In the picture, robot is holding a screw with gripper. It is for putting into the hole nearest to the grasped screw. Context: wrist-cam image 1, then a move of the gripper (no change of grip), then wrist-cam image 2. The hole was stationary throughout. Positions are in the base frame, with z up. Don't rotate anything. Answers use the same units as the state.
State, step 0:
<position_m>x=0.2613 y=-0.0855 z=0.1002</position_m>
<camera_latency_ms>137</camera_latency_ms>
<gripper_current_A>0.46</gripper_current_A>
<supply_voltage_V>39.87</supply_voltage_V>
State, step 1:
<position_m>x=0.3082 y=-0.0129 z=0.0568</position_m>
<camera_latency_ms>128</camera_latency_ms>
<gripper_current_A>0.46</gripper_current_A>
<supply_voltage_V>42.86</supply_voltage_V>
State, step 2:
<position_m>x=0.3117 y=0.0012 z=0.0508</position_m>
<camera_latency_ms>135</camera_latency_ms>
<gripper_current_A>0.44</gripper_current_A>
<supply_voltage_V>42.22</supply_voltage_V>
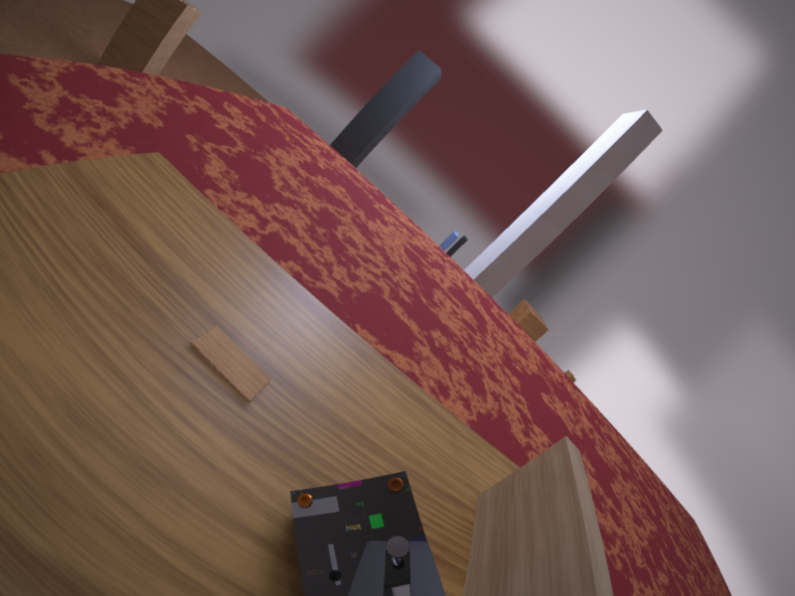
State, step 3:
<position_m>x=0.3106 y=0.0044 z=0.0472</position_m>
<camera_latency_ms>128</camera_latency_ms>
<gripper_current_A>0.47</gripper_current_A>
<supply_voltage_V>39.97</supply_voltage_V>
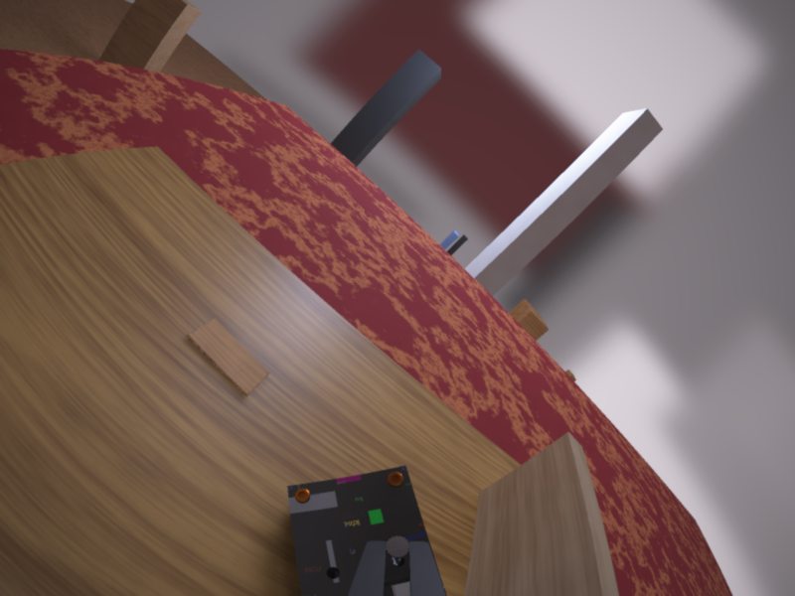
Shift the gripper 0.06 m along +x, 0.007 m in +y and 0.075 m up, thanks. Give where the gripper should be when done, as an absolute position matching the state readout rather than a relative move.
x=0.3706 y=0.0114 z=0.1222
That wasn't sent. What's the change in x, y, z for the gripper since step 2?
x=-0.0011 y=0.0032 z=-0.0036
